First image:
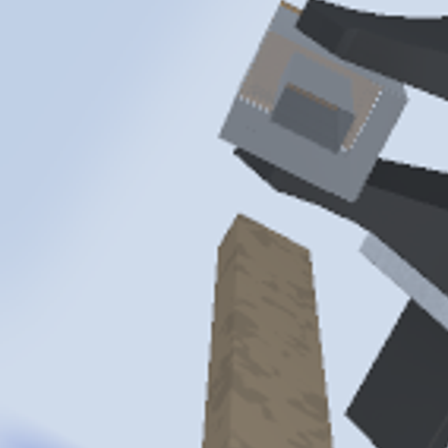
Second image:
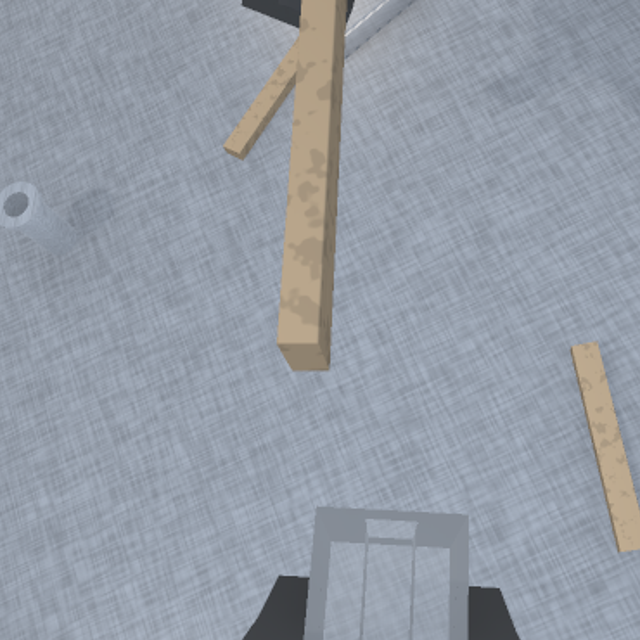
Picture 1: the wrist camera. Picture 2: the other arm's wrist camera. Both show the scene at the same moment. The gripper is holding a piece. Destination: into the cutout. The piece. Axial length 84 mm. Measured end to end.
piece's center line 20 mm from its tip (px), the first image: (265, 315)
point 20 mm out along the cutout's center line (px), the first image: (310, 149)
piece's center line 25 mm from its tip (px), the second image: (313, 204)
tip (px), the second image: (304, 357)
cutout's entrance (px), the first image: (312, 118)

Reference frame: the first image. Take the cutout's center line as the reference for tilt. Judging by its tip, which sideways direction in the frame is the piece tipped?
Left

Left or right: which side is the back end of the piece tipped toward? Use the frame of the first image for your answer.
Right
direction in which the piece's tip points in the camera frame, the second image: [-0.02, 0.96, -0.29]
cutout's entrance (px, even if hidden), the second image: (391, 529)

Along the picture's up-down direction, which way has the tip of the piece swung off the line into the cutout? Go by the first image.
Upward

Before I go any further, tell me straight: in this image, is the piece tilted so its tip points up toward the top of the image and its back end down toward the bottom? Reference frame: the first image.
Yes
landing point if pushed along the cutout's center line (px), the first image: (272, 200)
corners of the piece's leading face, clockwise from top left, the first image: (238, 212), (311, 250), (288, 286), (217, 248)

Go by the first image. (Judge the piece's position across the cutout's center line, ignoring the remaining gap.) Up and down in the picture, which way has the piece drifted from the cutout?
Down

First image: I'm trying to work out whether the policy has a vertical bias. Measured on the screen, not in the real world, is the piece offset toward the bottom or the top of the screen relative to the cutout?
Bottom
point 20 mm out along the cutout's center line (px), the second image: (398, 386)

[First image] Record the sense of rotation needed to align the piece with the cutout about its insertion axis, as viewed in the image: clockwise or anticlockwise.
anticlockwise

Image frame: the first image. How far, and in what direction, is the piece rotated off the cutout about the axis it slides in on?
4 degrees clockwise
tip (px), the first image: (264, 249)
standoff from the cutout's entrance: 23.6 mm
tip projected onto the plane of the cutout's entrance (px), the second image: (286, 523)

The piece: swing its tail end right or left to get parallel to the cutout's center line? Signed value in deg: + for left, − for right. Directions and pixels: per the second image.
-2

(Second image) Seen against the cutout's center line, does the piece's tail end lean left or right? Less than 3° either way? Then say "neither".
neither
